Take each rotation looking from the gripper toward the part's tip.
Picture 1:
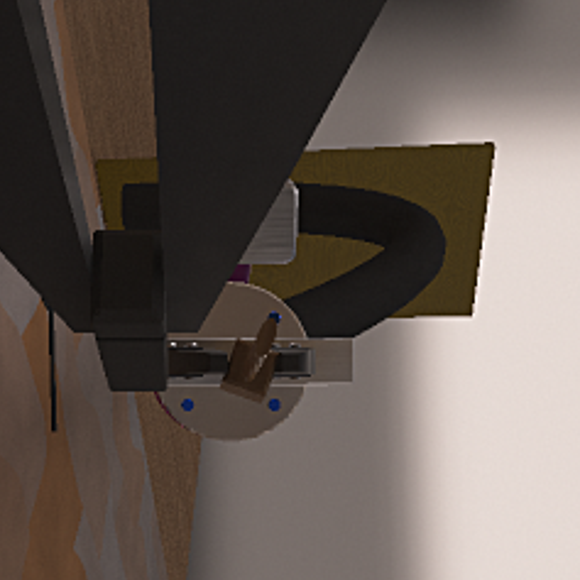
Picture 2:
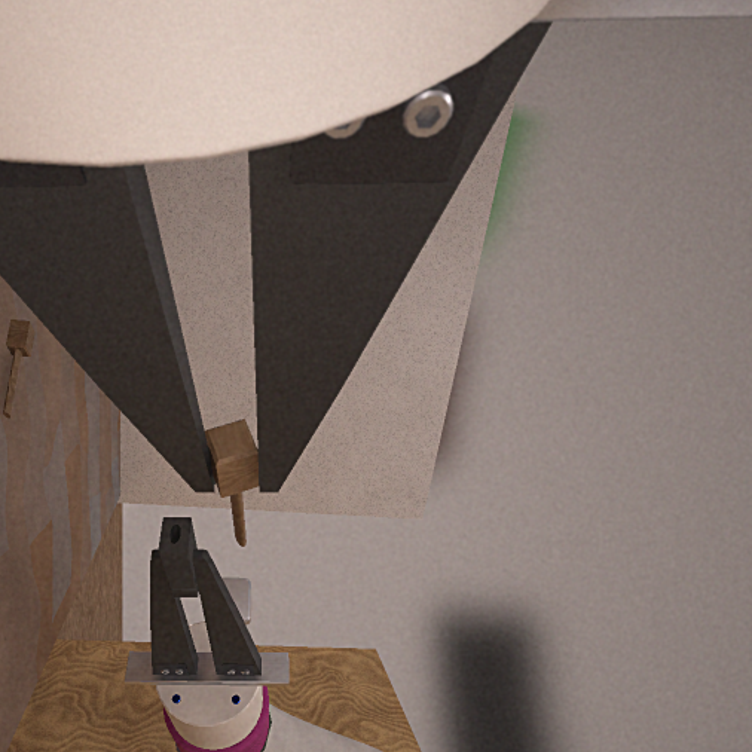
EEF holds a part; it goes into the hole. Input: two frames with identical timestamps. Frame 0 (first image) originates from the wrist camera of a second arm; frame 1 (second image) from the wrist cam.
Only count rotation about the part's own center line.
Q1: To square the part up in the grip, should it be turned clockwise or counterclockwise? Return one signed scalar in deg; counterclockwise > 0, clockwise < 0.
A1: -20
